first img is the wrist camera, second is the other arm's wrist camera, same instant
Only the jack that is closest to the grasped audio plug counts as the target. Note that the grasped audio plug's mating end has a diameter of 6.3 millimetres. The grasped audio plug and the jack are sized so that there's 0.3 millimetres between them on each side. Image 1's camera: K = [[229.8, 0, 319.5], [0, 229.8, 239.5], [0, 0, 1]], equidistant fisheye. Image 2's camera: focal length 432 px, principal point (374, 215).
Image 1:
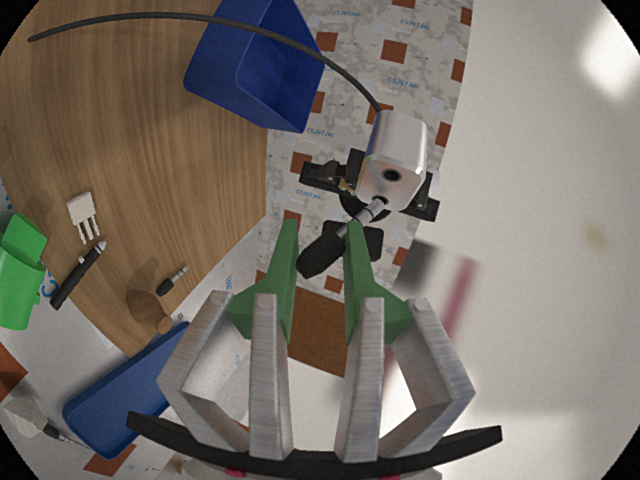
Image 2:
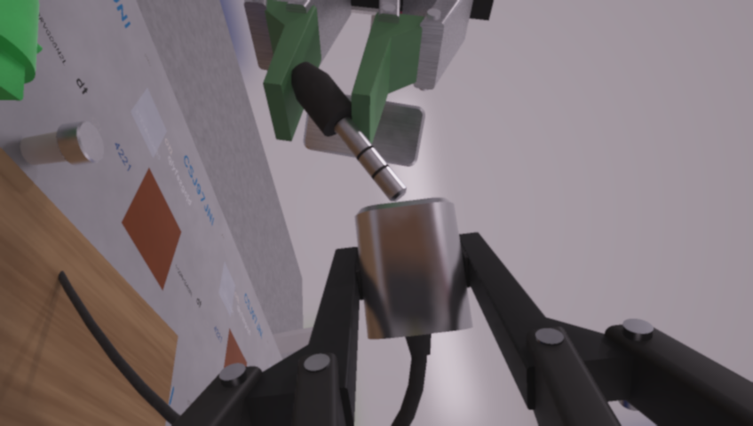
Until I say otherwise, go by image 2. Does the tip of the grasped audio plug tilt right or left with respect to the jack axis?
right
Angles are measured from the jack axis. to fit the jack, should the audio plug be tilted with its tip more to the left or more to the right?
left
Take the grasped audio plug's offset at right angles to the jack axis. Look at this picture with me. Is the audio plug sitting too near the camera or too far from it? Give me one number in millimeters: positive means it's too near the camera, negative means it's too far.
-3.2 mm
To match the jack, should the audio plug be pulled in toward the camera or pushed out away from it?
Pulled in
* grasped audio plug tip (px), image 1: (380, 202)
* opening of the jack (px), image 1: (380, 200)
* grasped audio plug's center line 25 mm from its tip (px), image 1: (344, 233)
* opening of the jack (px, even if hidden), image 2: (401, 206)
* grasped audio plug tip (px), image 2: (400, 196)
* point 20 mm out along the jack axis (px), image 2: (393, 140)
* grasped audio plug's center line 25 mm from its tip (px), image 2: (350, 134)
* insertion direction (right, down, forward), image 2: [0.11, 0.98, -0.19]
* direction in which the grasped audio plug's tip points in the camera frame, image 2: [0.60, 0.78, -0.18]
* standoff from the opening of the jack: 3.5 mm
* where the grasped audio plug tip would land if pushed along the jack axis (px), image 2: (401, 208)
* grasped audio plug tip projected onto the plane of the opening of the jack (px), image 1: (381, 197)
